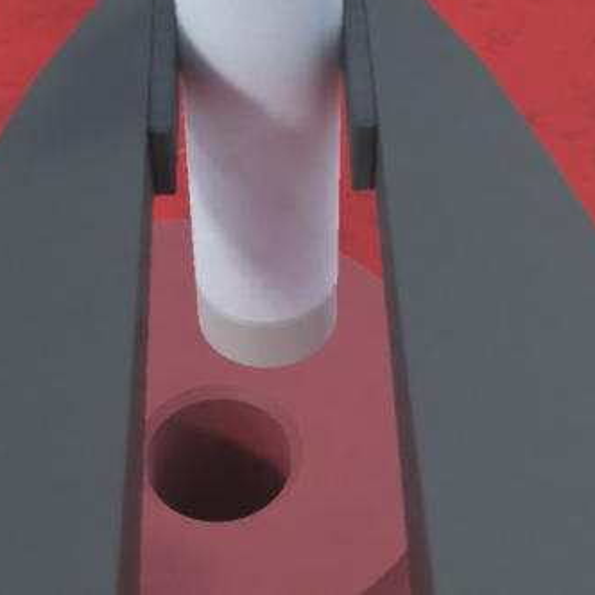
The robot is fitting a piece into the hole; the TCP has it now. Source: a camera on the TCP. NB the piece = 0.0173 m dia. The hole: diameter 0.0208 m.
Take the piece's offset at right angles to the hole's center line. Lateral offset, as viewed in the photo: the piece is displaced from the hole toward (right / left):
Right
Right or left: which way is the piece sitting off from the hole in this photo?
right
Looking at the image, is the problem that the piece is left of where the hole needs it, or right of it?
It's right of it.
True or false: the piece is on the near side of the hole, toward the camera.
True
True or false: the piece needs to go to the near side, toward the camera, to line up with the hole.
False
